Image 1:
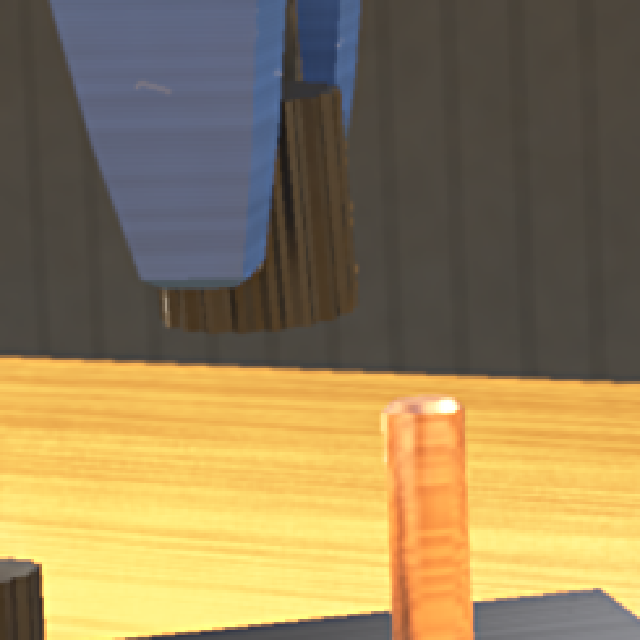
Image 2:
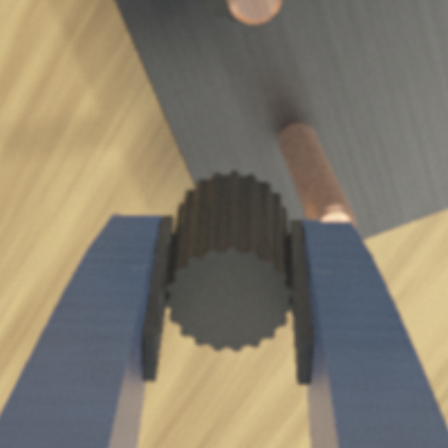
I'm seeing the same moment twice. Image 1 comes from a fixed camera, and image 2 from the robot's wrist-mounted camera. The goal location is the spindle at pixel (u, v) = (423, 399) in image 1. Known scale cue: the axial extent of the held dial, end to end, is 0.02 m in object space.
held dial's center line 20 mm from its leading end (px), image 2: (229, 301)
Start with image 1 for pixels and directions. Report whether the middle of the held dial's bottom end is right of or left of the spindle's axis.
left
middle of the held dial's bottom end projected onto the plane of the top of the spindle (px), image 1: (267, 429)
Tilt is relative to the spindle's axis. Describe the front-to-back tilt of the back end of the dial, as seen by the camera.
Leaning toward the camera
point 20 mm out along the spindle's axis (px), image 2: (366, 300)
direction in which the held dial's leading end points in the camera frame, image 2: [-0.02, -0.43, 0.90]
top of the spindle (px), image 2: (334, 227)
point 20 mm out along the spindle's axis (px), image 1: (415, 201)
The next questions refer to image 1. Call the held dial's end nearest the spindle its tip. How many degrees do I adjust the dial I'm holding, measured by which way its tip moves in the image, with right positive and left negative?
-2°
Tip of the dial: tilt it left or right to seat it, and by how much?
Left by 2°
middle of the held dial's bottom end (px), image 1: (261, 311)
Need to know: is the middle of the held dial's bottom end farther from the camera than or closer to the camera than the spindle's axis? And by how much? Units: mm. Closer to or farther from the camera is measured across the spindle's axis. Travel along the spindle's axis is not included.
closer, 16.8 mm
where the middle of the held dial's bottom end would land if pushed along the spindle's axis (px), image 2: (223, 182)
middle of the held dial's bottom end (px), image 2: (232, 218)
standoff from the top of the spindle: 10.8 mm
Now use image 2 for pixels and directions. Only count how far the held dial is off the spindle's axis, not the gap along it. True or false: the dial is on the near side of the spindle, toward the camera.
True
